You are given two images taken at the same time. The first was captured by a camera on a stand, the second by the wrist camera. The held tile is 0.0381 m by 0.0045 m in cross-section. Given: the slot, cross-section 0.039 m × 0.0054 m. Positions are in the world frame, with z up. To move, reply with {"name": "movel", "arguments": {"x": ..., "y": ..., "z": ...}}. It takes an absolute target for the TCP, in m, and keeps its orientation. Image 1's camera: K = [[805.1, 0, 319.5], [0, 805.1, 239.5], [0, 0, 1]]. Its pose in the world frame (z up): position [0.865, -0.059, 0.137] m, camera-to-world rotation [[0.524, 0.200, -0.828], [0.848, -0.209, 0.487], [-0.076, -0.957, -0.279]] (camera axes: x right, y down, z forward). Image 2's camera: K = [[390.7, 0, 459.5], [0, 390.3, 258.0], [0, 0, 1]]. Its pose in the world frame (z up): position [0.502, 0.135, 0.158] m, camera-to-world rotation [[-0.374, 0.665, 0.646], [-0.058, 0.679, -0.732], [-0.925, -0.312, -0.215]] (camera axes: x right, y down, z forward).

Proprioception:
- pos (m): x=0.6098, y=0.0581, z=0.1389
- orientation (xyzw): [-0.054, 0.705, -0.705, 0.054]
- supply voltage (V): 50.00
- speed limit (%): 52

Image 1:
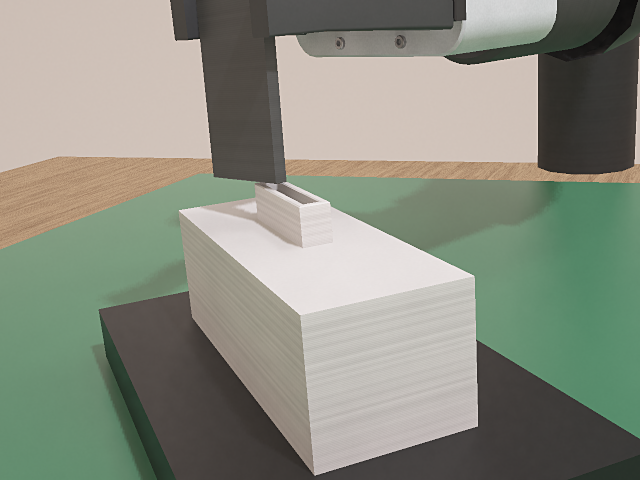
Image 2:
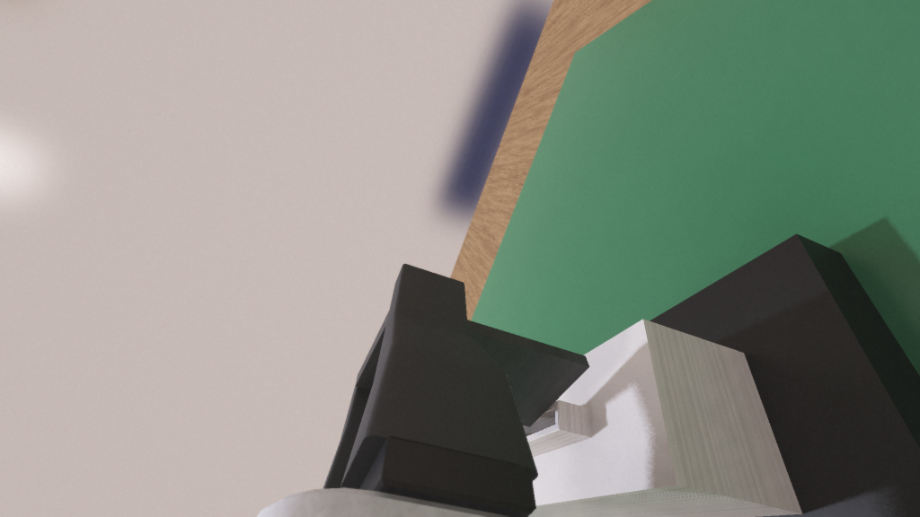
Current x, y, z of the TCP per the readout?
x=0.6098, y=0.0581, z=0.1389

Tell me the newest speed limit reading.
52%

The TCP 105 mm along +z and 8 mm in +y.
{"name": "movel", "arguments": {"x": 0.6098, "y": 0.0661, "z": 0.2439}}

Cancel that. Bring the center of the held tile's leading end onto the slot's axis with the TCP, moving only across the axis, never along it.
{"name": "movel", "arguments": {"x": 0.6338, "y": 0.0611, "z": 0.1389}}
